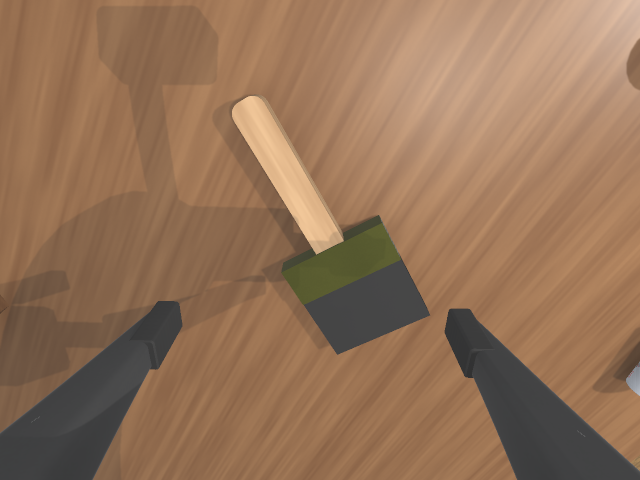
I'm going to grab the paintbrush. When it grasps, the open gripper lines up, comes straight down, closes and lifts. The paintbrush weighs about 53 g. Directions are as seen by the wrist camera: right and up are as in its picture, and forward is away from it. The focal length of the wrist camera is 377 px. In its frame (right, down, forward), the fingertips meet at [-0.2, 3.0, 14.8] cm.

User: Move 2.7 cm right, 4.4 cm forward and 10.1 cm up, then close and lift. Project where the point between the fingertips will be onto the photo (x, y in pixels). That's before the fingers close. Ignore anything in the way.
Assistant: [368, 101]

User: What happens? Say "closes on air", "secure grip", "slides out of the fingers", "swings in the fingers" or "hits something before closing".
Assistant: hits something before closing

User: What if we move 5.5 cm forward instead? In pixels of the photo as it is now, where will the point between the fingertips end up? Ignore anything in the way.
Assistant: [315, 296]

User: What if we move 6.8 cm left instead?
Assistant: [140, 317]

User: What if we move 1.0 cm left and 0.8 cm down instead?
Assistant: [289, 337]

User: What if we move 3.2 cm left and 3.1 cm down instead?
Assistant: [231, 397]

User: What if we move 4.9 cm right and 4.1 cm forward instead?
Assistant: [412, 300]

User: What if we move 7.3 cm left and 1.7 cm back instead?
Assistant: [101, 327]

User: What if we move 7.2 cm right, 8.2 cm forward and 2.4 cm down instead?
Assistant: [434, 330]

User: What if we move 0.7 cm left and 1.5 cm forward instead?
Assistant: [298, 310]
